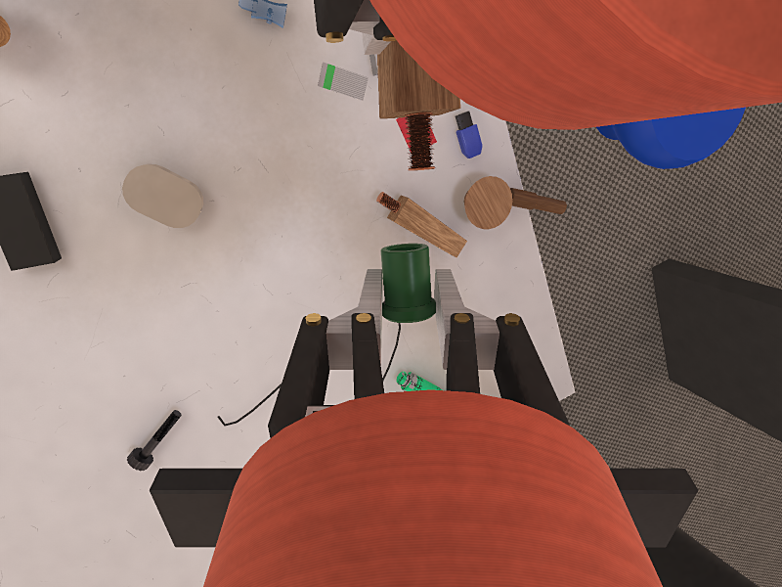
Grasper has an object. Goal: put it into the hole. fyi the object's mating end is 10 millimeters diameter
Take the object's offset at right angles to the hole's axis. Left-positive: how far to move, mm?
8 mm

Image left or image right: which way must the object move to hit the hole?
Image left

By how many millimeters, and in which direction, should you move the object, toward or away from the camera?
7 mm toward the camera
